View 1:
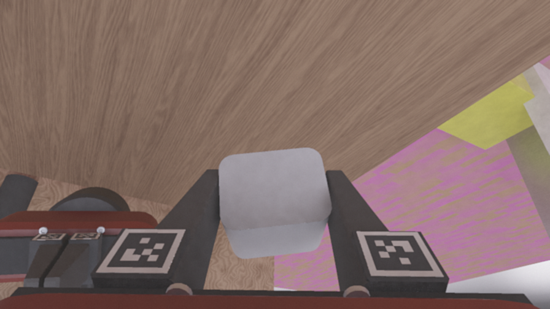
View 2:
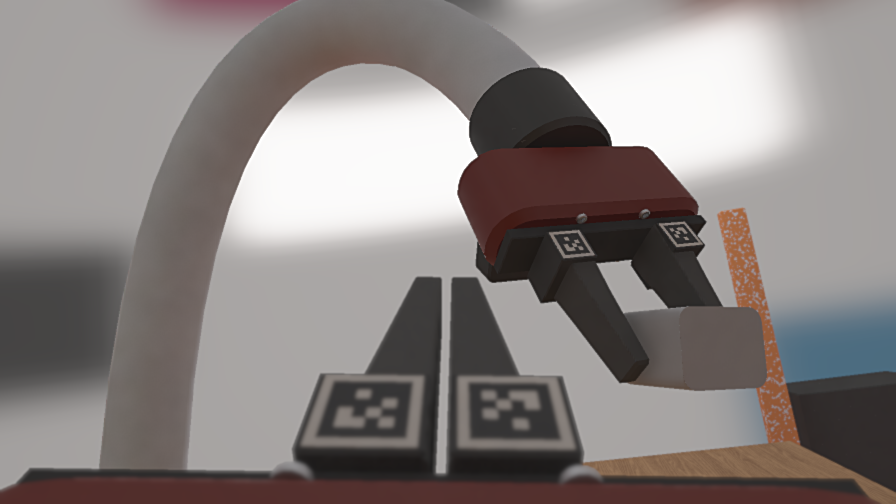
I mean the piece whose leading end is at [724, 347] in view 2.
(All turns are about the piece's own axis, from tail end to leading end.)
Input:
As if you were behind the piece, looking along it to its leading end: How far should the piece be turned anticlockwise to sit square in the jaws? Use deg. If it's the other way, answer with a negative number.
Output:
-7

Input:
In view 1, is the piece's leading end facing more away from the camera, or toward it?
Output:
Away

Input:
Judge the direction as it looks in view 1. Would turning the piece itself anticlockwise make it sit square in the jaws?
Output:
No

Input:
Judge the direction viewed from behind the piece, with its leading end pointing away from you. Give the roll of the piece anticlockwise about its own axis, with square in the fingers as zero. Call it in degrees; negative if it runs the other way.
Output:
7
